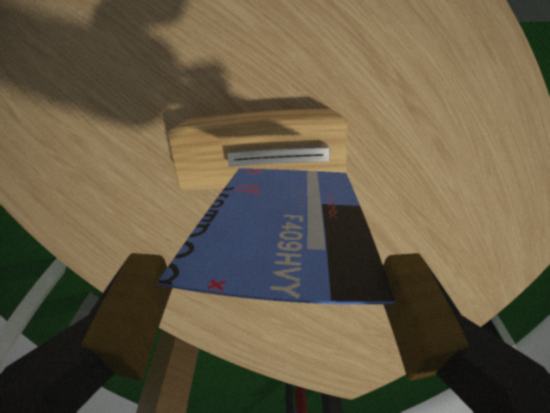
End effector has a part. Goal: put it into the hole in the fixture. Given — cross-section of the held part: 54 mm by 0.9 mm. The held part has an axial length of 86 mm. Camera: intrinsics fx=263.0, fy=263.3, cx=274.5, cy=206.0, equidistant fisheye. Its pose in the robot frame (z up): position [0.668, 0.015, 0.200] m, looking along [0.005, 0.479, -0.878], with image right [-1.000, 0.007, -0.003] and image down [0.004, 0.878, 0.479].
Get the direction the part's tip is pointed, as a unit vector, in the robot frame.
[-0.11, 0.04, -0.99]

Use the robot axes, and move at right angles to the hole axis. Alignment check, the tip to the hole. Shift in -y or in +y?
+y

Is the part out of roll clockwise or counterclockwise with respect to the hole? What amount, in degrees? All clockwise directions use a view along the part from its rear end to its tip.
Clockwise, 3°

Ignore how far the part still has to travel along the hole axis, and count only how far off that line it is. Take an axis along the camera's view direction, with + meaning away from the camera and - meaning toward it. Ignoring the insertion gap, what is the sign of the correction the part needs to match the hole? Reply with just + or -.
+

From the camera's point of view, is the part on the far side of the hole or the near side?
The near side

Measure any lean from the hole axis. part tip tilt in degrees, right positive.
6

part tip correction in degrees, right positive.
-6

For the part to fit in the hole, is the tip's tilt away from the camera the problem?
Yes

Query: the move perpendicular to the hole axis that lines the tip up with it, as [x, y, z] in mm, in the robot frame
[6.5, 2.1, 0.0]
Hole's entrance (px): [278, 156]
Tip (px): [292, 170]
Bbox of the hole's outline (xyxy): [235, 154, 321, 160]
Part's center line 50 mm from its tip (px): [284, 218]
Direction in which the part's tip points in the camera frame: [0.11, -0.44, 0.89]
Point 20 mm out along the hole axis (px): [279, 168]
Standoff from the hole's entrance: 29 mm
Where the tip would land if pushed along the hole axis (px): [289, 153]
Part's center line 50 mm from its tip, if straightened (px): [300, 224]
